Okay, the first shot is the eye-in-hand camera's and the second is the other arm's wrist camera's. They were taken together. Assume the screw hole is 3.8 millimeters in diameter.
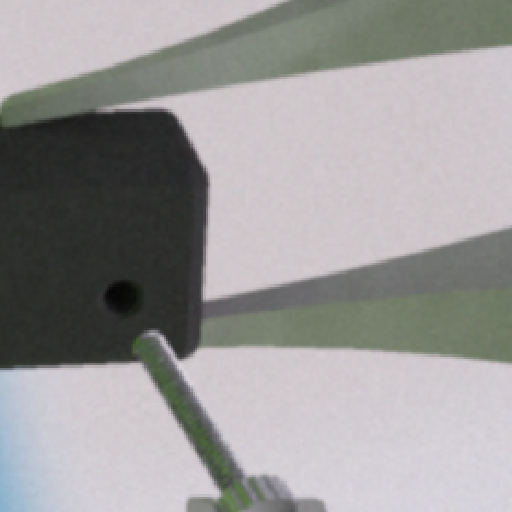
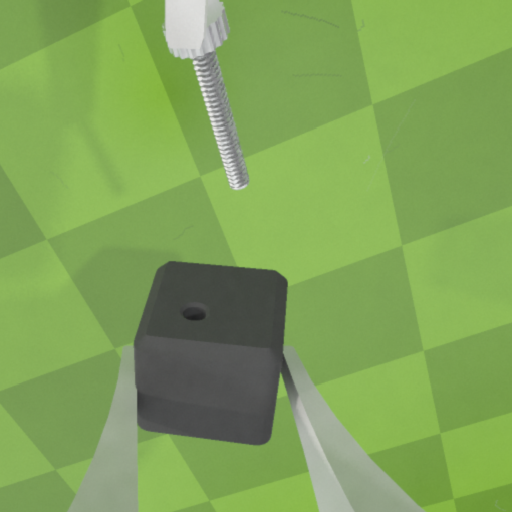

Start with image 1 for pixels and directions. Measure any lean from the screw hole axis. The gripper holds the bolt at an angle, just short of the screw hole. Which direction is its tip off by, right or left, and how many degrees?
Left, 9 degrees
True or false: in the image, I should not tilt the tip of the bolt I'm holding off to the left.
True
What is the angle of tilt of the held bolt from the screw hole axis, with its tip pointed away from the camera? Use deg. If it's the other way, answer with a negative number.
-19
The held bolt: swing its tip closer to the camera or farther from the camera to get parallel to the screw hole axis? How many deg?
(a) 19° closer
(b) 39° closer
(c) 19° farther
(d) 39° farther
c
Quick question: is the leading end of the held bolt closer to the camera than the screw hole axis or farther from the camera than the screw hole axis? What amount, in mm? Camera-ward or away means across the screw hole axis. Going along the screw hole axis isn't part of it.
Closer, 6 mm
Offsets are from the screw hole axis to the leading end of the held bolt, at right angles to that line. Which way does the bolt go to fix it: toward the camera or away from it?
Away from the camera, 6 mm.
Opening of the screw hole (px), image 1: [121, 299]
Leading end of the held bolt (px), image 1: [147, 343]
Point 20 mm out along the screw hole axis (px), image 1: [149, 384]
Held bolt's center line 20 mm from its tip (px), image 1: [238, 490]
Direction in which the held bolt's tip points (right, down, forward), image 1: [-0.34, -0.70, 0.63]
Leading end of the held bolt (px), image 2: [239, 182]
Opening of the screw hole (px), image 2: [194, 311]
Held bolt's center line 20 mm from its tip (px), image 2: [203, 53]
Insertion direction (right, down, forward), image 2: [0.03, 0.75, 0.66]
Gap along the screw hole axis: 22 mm
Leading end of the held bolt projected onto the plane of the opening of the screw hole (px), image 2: [229, 312]
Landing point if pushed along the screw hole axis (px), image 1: [115, 250]
